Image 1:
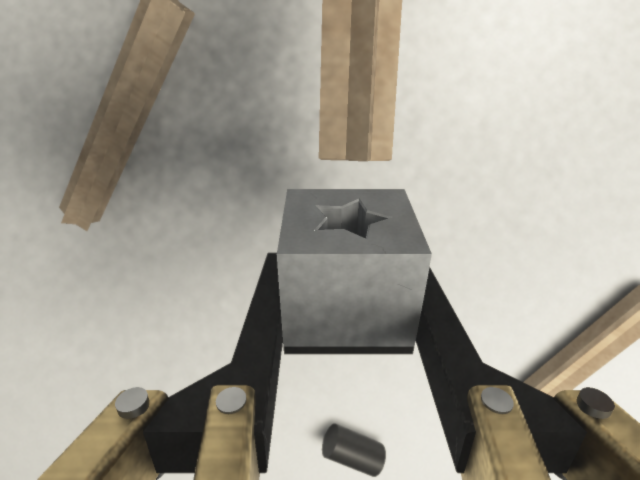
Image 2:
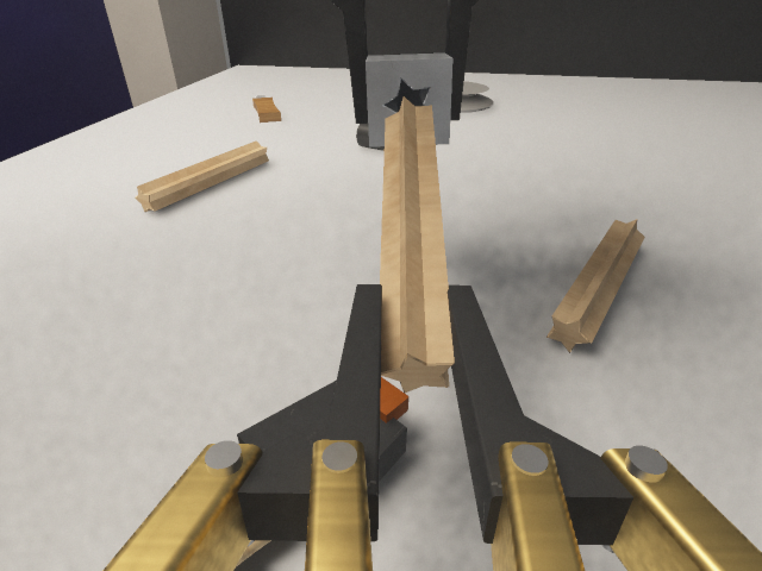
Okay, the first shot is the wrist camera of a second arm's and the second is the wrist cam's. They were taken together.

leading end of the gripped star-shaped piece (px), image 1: (351, 160)
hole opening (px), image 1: (349, 216)
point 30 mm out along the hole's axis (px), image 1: (356, 74)
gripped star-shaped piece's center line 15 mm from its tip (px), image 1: (354, 85)
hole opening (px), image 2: (409, 104)
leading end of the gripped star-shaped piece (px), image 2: (410, 118)
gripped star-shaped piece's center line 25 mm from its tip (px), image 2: (411, 162)
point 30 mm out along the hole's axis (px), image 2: (413, 121)
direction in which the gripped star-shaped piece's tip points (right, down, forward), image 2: [0.02, -0.76, 0.65]
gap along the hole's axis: 13 mm
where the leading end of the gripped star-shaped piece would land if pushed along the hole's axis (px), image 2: (408, 111)
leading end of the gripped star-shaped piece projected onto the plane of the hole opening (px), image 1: (349, 211)
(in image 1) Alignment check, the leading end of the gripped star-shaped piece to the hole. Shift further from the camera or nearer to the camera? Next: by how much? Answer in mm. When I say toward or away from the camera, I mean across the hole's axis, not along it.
2 mm nearer
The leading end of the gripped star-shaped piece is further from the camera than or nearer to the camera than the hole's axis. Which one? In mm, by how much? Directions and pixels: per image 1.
2 mm further
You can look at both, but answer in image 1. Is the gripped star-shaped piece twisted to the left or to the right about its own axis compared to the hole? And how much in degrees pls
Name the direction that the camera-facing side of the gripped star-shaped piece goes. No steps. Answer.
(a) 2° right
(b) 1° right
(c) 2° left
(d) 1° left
c
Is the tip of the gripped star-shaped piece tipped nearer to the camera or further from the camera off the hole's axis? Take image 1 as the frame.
nearer
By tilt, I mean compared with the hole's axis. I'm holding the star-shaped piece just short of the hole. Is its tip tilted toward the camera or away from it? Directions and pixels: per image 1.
Toward the camera.
